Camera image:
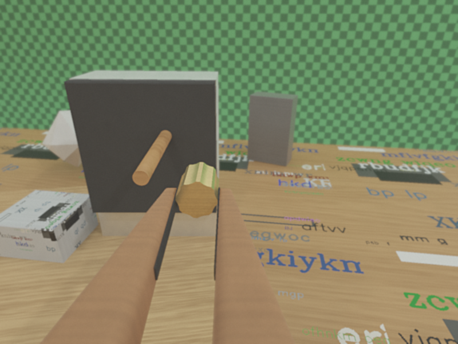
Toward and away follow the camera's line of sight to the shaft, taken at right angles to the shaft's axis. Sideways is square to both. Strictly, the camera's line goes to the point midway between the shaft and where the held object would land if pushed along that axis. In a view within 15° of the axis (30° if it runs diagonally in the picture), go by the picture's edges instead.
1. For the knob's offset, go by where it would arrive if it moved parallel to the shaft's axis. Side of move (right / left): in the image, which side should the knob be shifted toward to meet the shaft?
Left
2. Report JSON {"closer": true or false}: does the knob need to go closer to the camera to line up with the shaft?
{"closer": false}
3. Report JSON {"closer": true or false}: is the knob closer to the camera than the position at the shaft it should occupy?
{"closer": true}
